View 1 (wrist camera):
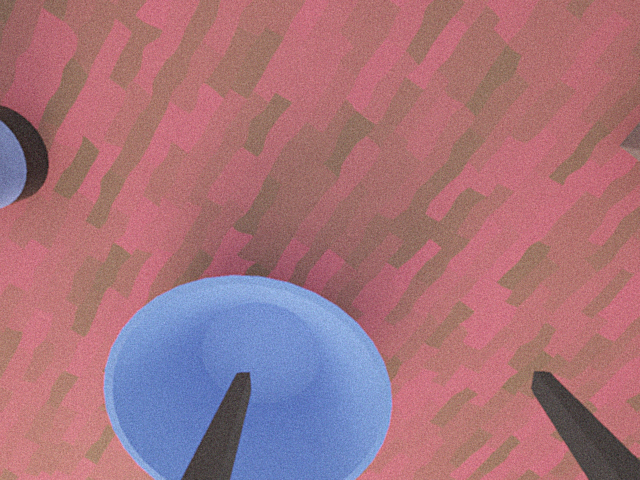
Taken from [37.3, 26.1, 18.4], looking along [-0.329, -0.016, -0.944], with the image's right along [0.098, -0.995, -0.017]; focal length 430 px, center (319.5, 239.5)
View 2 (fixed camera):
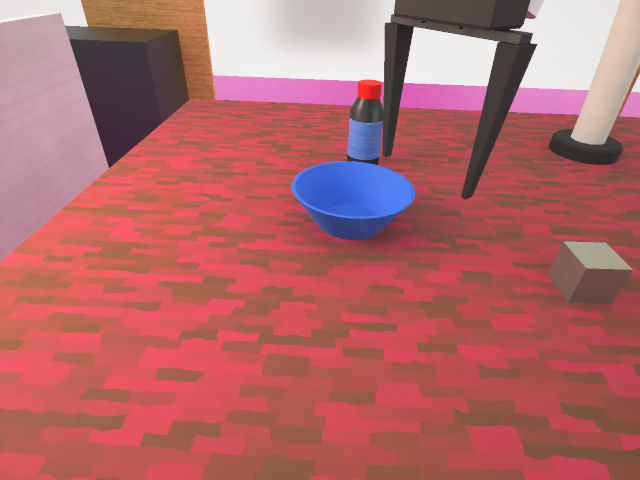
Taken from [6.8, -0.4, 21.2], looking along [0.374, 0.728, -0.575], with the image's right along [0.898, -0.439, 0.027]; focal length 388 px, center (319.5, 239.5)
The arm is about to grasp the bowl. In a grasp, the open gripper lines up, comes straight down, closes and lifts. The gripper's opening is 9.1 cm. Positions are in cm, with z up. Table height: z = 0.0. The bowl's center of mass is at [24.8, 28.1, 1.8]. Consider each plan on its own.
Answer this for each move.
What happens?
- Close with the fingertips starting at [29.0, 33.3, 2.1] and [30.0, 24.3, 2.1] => It slips out as the fingers close.
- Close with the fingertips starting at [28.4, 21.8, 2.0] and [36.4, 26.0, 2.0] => The fingers miss it, and close on air.
